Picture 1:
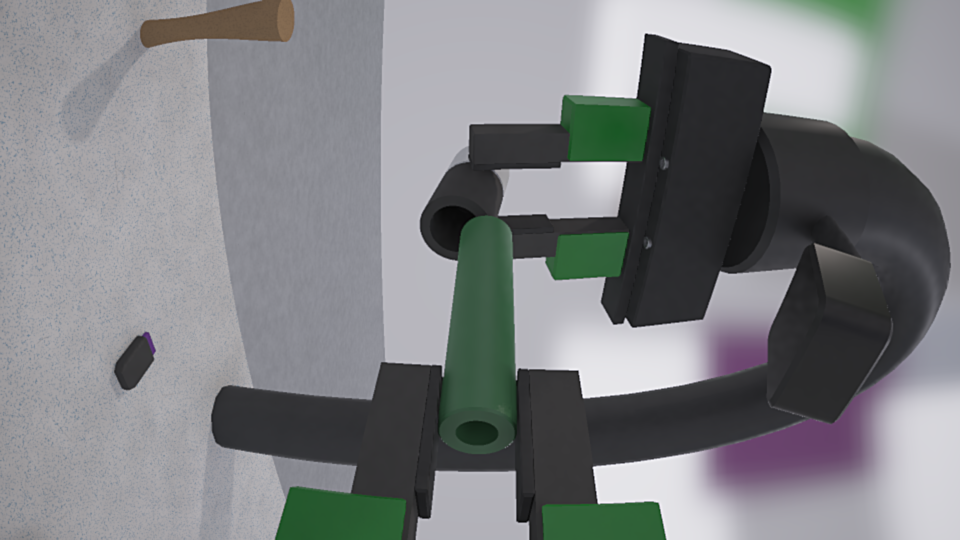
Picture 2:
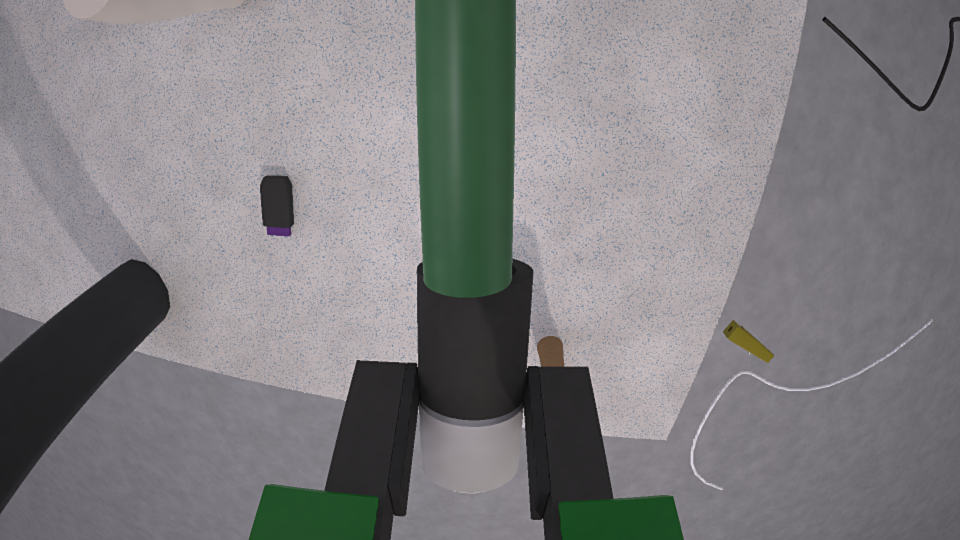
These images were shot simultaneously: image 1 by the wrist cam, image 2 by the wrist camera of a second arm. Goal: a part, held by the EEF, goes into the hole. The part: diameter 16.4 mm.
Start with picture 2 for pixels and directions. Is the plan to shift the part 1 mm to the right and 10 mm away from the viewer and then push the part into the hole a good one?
Not yet. Swing the part's tail end 7° away from the viewer, pivoting on its leading end. Then make that move, and guide it straight in.
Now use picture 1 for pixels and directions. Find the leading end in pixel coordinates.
(486, 238)
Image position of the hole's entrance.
(455, 229)
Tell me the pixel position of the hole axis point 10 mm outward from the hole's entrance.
(448, 244)
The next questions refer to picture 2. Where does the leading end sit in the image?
(467, 277)
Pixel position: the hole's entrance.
(475, 268)
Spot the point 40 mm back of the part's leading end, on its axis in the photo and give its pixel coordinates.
(465, 54)
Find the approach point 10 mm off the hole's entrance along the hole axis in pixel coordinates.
(476, 220)
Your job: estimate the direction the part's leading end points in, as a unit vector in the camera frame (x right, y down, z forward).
[0.00, 0.91, 0.40]
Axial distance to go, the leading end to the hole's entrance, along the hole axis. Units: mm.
1 mm
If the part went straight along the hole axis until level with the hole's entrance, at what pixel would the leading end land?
(467, 283)
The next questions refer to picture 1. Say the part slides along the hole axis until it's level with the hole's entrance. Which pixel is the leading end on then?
(486, 236)
